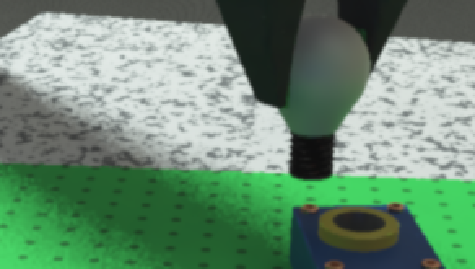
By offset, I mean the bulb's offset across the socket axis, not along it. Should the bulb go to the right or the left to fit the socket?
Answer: It should go to the right.
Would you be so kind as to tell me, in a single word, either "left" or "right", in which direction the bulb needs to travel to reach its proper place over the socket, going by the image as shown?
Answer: right
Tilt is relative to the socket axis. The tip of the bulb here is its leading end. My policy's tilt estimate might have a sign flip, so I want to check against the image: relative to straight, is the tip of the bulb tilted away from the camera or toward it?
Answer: The tip is tilted toward the camera.
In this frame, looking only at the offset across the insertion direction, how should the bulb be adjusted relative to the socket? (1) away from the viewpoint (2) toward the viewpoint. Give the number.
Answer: 2
